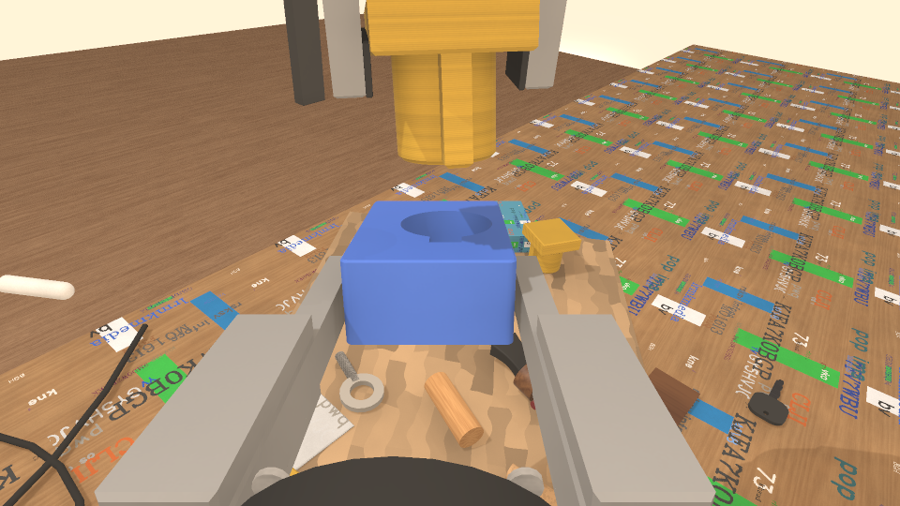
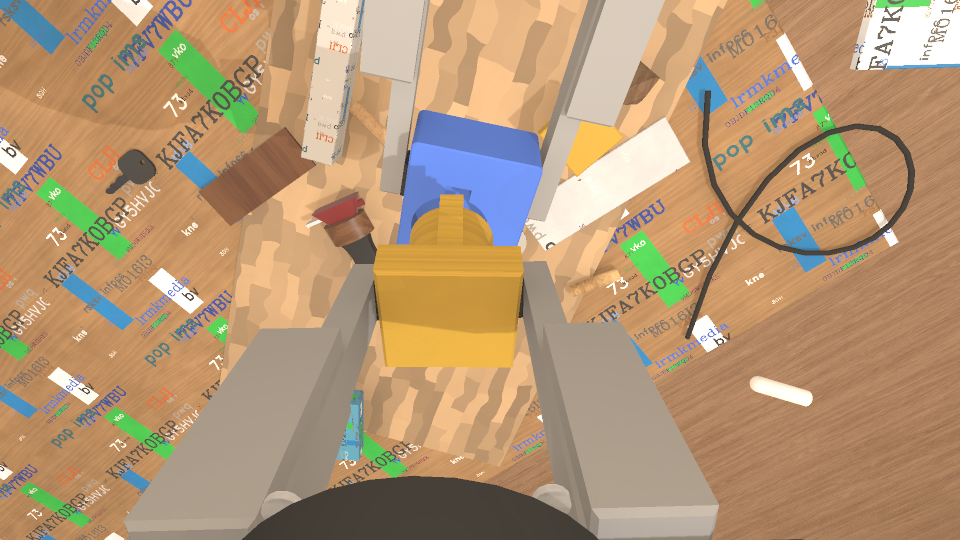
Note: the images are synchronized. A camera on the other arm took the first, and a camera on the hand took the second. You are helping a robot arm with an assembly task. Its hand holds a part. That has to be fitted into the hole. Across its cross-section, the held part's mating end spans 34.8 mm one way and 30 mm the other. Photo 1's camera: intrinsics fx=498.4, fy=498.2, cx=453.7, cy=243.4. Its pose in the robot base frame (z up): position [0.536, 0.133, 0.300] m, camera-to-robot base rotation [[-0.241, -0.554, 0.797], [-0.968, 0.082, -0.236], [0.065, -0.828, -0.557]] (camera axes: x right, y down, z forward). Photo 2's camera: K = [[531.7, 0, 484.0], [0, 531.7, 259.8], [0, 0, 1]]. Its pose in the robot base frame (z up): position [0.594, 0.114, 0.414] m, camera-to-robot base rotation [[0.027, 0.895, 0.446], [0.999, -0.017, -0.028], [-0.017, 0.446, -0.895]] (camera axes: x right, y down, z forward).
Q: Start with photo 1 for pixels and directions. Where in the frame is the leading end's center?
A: (447, 155)
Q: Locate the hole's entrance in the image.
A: (446, 222)
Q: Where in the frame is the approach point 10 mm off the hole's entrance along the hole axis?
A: (446, 195)
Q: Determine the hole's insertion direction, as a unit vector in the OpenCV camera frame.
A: [0.00, 0.94, 0.33]
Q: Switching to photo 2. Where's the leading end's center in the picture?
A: (451, 238)
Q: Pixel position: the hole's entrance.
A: (449, 228)
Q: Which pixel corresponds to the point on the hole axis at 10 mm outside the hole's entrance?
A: (448, 244)
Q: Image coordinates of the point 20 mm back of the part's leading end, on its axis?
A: (450, 275)
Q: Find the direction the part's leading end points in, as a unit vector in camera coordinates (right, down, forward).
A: [-0.03, -0.65, 0.76]
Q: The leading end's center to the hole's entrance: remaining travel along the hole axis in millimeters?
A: 26.7 mm
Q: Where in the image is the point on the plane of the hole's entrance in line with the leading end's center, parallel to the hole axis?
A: (455, 196)
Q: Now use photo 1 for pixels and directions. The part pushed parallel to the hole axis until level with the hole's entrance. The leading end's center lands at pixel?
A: (447, 238)
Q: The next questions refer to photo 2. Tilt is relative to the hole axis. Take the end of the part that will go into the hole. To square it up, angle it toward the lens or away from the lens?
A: Toward the lens
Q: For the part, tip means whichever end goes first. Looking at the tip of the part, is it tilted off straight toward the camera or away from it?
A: Away
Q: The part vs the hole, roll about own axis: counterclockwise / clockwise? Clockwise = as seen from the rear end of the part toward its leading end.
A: counterclockwise
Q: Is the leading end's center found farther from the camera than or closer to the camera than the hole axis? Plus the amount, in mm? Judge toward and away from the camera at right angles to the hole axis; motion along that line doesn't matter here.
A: 16.8 mm closer
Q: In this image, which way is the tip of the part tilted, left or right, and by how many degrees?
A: Left, 2 degrees
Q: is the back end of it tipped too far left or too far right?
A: right
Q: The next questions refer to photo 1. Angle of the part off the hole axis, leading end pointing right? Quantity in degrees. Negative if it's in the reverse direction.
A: 2
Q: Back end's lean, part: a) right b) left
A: b
